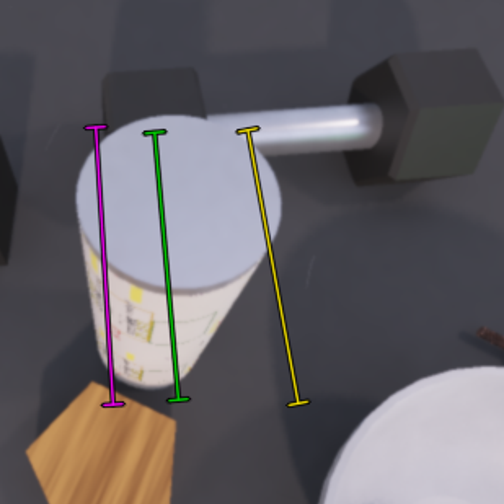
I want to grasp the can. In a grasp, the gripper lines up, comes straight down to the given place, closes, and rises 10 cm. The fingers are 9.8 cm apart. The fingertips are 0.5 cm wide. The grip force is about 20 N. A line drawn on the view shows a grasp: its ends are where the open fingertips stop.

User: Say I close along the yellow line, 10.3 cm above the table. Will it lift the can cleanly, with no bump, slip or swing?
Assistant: No
